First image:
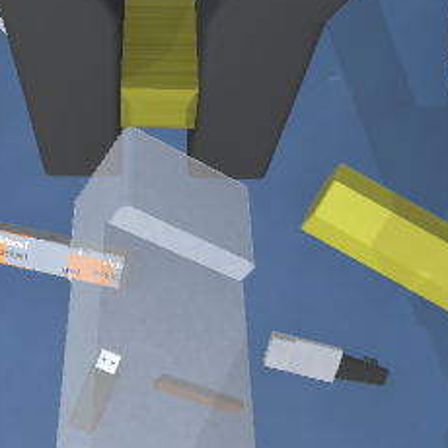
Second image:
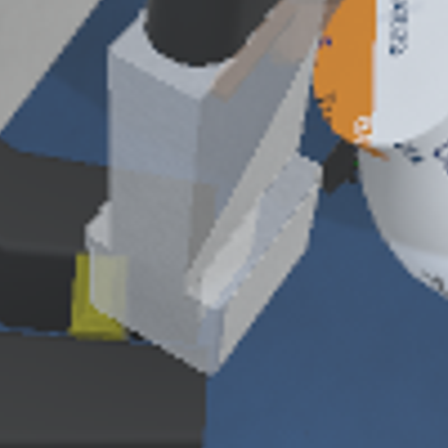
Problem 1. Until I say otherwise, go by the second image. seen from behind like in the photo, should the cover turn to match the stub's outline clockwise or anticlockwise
anticlockwise
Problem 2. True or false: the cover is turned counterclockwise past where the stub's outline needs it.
False
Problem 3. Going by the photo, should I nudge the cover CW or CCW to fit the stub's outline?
Nudge it 30° CCW.
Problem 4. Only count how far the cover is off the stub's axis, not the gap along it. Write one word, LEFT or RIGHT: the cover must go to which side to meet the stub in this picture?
LEFT
